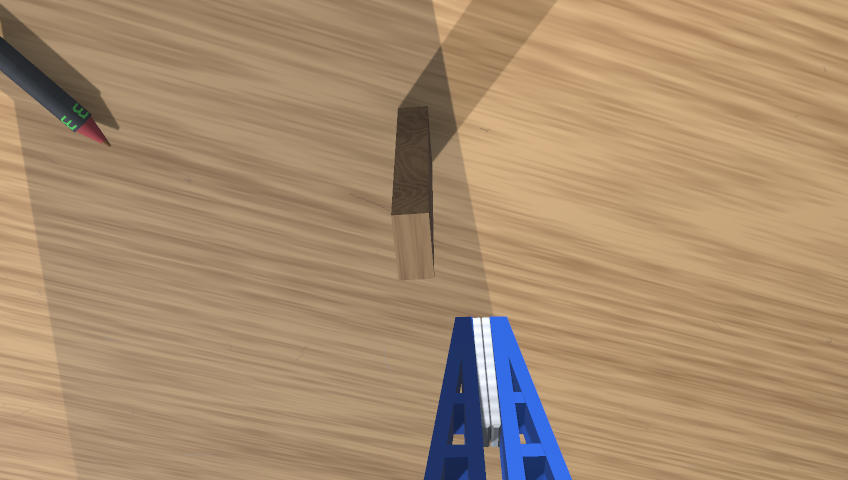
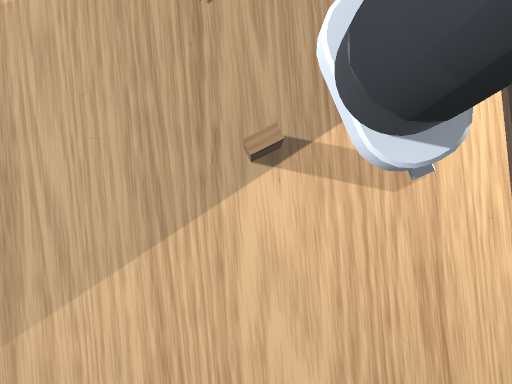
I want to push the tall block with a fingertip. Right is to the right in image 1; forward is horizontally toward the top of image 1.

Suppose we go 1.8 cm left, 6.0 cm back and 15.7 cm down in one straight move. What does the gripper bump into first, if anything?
The tall block
